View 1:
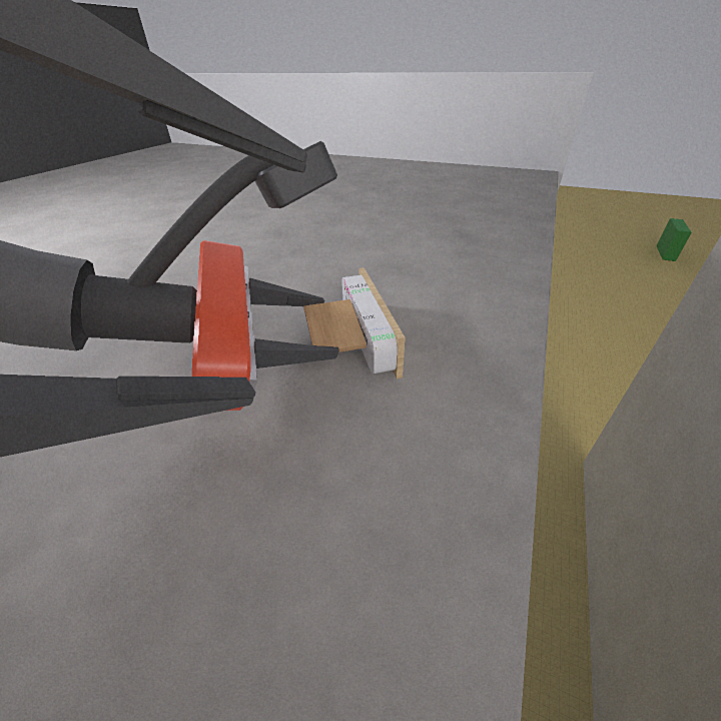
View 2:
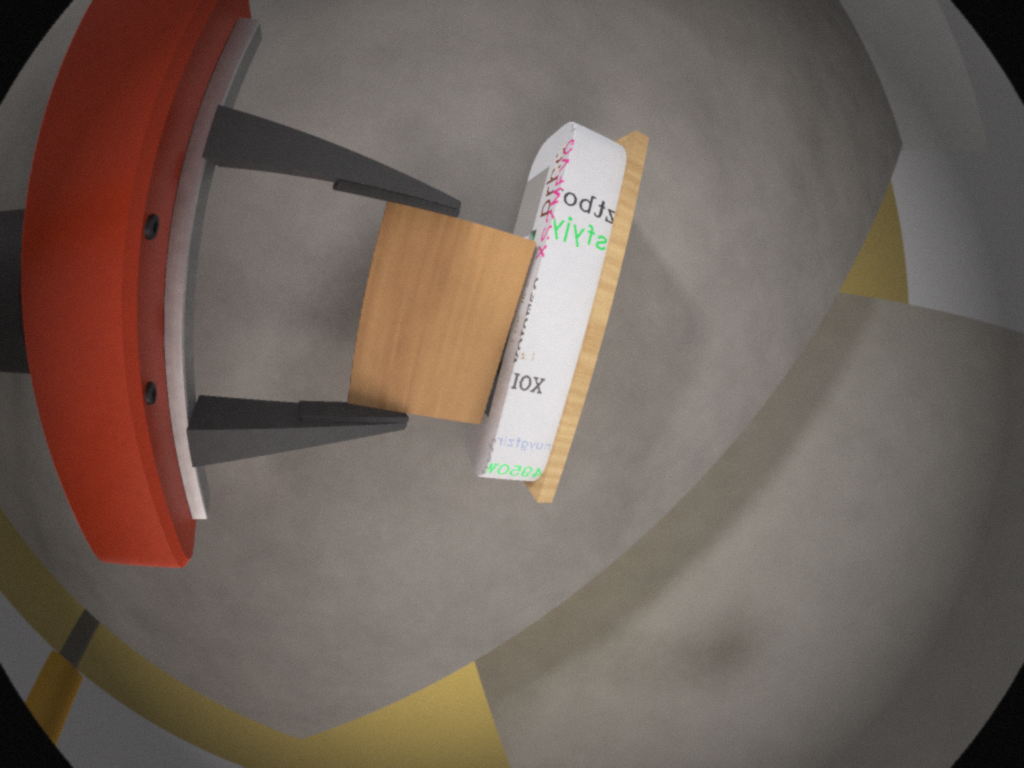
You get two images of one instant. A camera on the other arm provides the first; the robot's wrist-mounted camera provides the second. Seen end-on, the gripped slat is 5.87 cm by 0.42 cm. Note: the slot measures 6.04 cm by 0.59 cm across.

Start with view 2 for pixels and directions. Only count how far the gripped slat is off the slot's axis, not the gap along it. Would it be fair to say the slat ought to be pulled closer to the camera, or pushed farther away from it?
pushed

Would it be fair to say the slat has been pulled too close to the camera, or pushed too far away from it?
pulled

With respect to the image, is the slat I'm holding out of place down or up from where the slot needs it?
down
